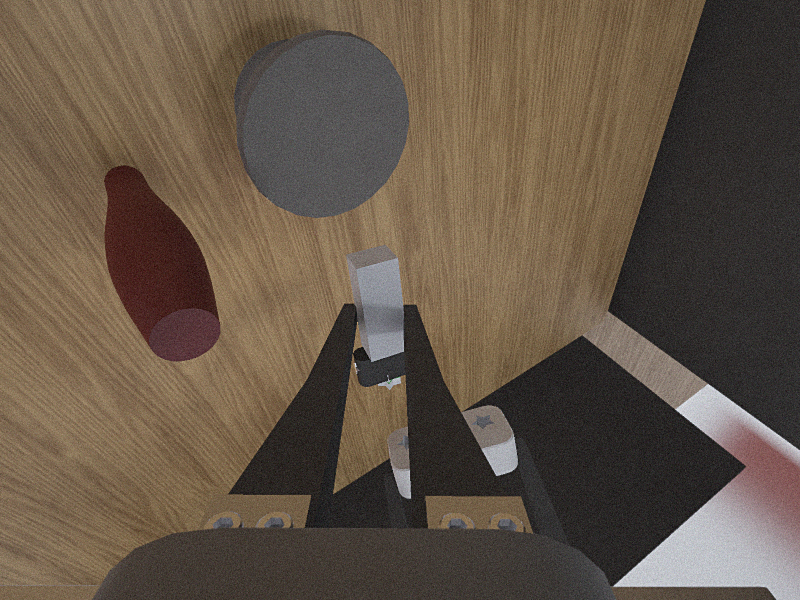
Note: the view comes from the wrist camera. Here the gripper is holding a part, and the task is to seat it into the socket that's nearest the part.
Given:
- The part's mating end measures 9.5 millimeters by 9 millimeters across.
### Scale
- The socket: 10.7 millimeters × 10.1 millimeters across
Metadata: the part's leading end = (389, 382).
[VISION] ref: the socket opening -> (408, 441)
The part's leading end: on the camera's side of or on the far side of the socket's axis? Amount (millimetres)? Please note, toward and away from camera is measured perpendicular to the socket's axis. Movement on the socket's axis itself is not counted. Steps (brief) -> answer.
Tip at (389, 382), socket at (408, 441)
Gap along the axis ≈ 35.0 mm
Pushed straight in, it lands at (407, 448)
Its miss has a component of 5.9 px towards the camera
Scale that way ≈ 1.48 px/mm
Offset = 5.9 / 1.48 = 4.0 mm
Answer: 4.0 mm to the camera's side

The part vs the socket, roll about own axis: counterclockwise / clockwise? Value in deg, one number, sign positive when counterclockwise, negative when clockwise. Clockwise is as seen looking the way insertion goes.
+13

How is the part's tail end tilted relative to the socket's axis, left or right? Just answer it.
right

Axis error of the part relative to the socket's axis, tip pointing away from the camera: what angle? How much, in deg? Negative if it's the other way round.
+10

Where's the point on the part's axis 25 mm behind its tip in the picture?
(382, 333)
